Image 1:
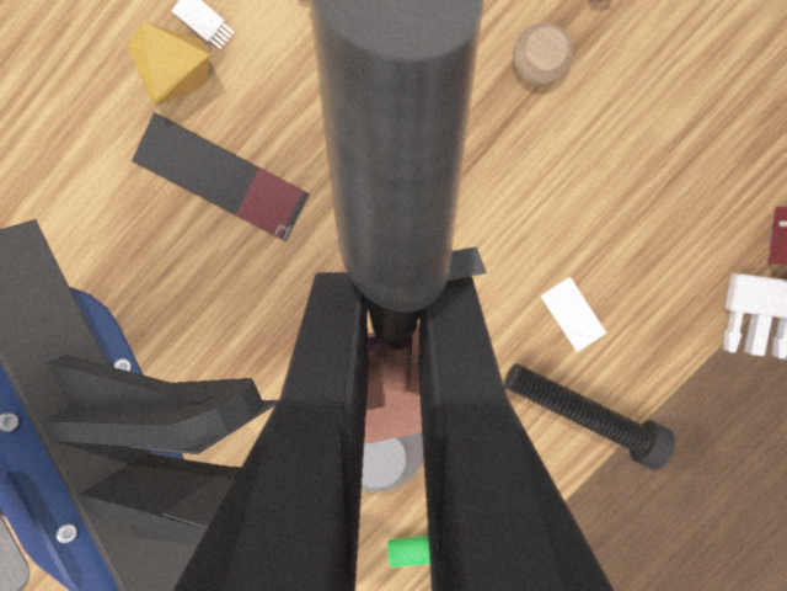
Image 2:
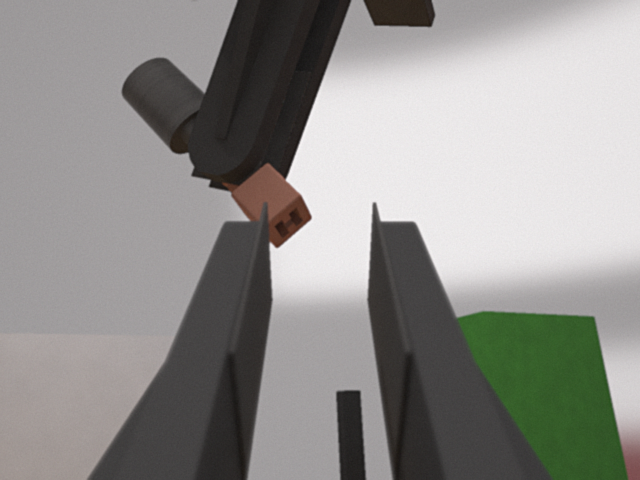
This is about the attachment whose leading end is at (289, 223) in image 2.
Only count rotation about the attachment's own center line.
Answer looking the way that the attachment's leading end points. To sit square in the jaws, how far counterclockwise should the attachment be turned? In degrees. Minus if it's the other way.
-13
